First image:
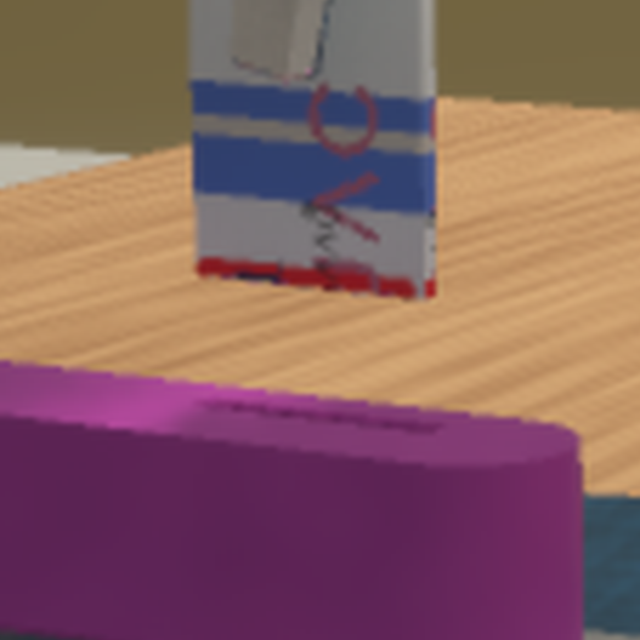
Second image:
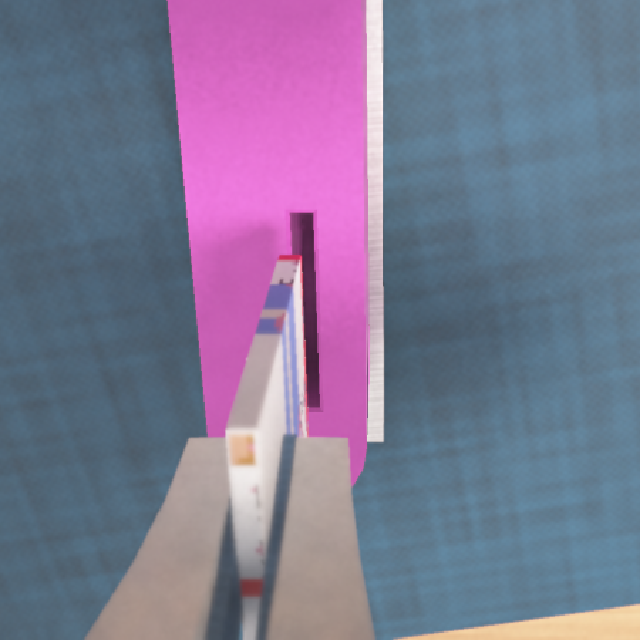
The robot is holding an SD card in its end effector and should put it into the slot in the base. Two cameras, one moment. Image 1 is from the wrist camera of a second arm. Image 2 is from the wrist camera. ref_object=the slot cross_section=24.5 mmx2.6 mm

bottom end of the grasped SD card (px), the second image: (295, 363)
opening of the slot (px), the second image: (305, 316)
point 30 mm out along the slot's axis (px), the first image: (309, 80)
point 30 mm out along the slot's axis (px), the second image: (274, 464)
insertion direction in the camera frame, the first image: [-0.01, 0.98, 0.22]
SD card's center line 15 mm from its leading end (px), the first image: (312, 118)
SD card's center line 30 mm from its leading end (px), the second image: (256, 557)
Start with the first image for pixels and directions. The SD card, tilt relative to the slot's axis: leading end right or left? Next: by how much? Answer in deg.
0 degrees
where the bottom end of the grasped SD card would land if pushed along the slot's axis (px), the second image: (305, 316)
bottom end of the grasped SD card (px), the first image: (315, 286)
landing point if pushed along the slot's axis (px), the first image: (318, 414)
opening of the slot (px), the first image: (318, 414)
